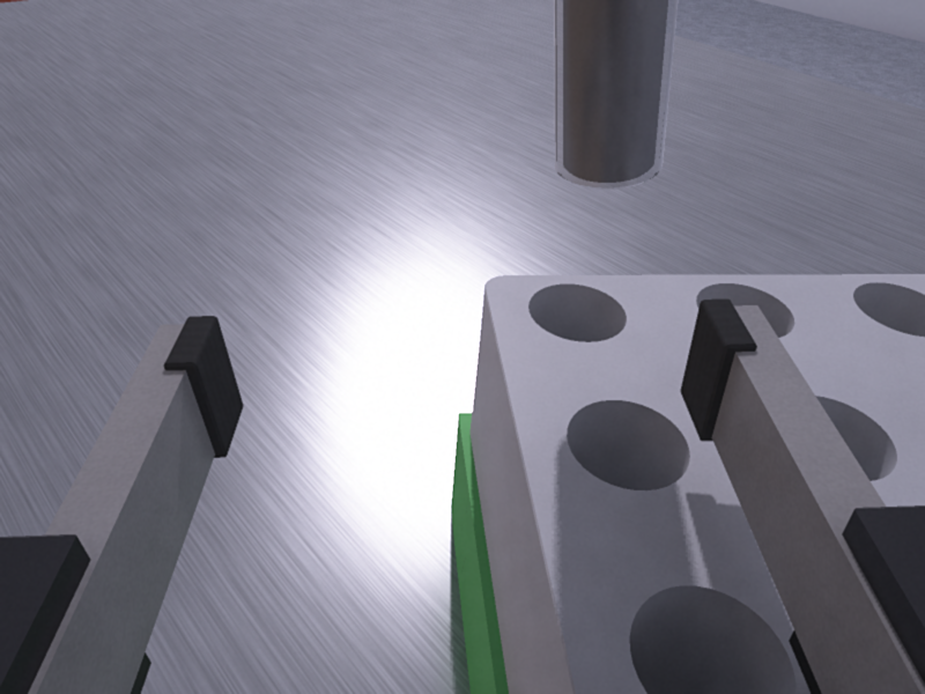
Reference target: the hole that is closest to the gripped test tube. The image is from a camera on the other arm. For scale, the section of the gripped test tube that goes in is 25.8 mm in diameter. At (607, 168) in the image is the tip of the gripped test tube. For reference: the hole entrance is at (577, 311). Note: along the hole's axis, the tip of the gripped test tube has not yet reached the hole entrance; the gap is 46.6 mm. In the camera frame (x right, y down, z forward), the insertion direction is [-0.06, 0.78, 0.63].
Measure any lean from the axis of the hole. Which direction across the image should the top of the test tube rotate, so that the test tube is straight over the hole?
Right
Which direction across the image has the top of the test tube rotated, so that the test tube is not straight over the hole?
Left
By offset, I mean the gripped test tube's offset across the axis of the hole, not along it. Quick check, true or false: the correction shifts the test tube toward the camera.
False
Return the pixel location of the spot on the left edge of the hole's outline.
(529, 302)
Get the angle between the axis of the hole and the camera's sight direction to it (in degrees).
55°
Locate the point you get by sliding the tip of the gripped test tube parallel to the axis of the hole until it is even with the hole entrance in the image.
(576, 320)
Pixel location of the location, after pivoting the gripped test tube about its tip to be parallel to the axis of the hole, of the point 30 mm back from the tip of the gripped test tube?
(634, 39)
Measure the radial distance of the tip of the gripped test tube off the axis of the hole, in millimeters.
4 mm
